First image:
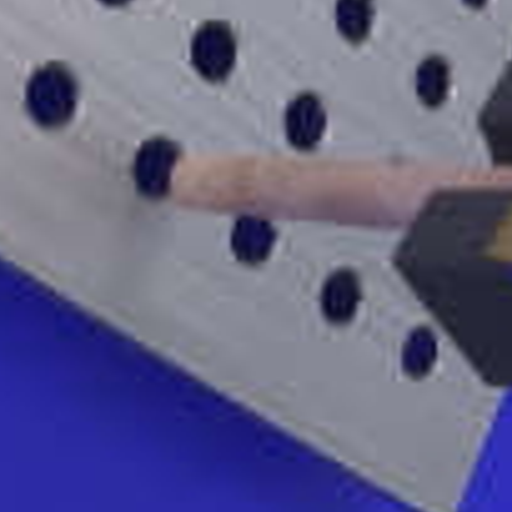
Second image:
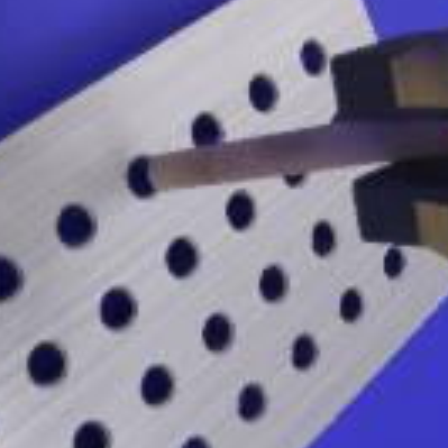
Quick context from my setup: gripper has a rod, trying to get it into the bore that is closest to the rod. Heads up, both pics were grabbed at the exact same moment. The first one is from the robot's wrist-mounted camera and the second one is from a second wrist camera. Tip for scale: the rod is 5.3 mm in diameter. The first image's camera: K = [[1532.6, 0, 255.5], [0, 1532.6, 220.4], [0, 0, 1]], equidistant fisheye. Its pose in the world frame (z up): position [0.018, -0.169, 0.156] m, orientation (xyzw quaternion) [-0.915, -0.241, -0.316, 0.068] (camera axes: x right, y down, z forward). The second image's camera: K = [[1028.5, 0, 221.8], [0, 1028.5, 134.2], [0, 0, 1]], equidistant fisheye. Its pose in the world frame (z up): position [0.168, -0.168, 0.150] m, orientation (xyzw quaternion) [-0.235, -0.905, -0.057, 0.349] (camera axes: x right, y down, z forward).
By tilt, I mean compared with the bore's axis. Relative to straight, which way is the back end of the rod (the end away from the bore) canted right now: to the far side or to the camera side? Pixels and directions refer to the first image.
Camera side
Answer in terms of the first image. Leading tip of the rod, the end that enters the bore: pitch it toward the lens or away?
Toward the lens
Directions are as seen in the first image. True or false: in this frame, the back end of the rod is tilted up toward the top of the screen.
False
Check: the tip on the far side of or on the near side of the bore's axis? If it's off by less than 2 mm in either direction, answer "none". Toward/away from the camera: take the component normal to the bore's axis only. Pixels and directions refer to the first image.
none
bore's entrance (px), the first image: (160, 170)
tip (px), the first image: (194, 183)
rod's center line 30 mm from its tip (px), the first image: (399, 196)
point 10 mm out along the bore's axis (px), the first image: (222, 170)
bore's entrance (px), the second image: (145, 177)
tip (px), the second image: (163, 172)
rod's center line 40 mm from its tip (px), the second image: (389, 137)
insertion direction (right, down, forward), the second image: [-0.66, 0.06, 0.75]
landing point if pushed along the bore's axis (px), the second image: (139, 173)
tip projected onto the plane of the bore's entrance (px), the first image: (161, 182)
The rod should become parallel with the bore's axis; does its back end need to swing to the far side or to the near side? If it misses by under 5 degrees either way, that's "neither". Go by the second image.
neither
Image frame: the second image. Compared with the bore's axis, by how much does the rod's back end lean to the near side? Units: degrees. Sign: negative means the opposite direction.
0
